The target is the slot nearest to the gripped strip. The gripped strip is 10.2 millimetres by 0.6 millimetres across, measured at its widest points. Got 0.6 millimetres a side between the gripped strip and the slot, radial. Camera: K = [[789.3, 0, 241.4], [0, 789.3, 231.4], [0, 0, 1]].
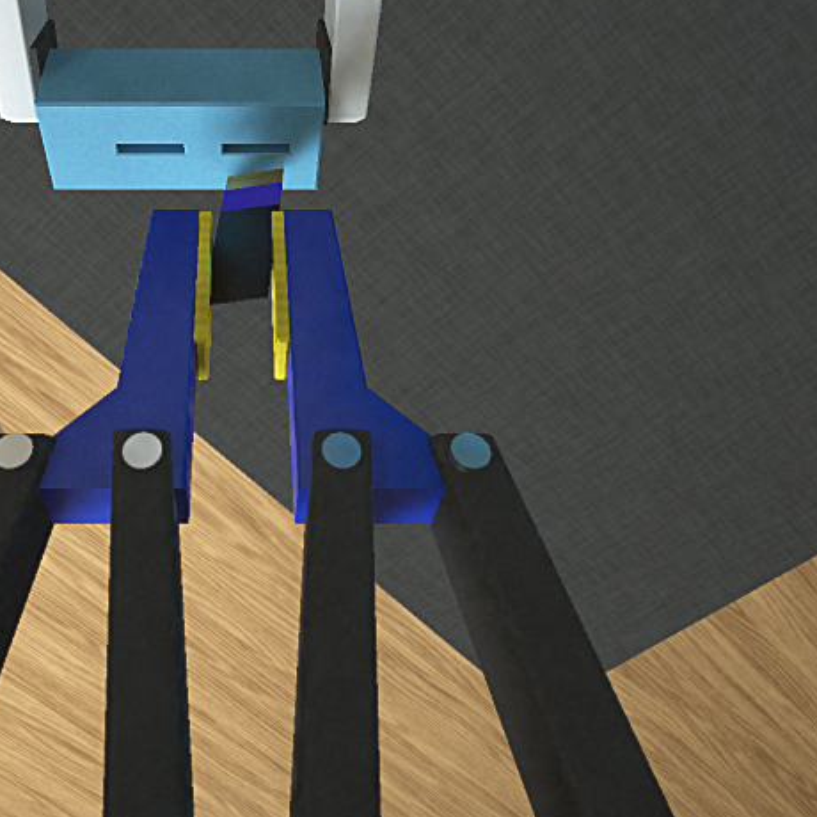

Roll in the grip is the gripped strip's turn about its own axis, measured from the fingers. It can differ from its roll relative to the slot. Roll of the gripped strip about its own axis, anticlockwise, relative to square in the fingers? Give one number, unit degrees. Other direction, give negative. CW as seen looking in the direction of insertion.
+15

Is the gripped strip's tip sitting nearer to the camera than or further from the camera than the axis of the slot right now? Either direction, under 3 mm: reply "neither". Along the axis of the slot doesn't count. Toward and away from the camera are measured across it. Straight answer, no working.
further

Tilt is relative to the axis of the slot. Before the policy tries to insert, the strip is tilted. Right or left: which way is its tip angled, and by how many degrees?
Right, 6 degrees

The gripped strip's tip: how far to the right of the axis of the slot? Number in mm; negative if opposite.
-0.2

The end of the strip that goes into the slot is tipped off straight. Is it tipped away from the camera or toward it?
away

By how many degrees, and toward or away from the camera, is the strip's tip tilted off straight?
5 degrees, away from the camera.

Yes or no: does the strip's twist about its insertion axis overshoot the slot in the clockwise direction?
No

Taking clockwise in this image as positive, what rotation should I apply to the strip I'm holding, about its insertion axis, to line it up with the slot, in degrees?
+16°

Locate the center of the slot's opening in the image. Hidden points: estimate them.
(256, 149)

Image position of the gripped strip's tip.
(255, 173)

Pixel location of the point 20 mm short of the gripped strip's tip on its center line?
(243, 249)

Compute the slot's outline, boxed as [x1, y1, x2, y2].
[222, 145, 289, 153]

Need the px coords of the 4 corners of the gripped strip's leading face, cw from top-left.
(227, 176), (283, 167), (284, 170), (228, 179)

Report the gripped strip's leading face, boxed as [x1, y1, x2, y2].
[227, 167, 284, 179]

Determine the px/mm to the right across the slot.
5.8

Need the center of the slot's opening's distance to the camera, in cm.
13.6 cm

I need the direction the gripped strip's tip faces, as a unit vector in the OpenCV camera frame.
[0.11, -0.65, 0.75]

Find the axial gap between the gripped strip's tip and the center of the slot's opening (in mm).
0.6

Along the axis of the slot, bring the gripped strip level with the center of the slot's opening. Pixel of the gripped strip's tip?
(255, 171)

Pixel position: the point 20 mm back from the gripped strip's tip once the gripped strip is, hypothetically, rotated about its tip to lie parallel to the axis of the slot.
(257, 258)
